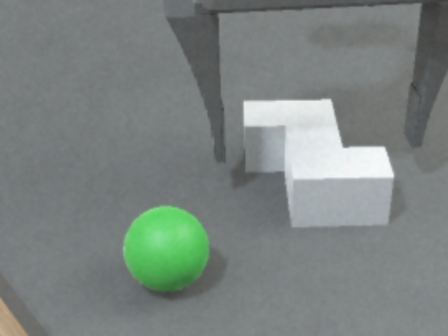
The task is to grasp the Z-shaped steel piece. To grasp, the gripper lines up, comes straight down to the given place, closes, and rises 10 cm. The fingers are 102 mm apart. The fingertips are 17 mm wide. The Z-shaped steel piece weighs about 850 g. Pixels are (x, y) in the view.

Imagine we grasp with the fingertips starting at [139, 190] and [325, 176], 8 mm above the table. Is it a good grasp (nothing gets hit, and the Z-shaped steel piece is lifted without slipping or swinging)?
No.
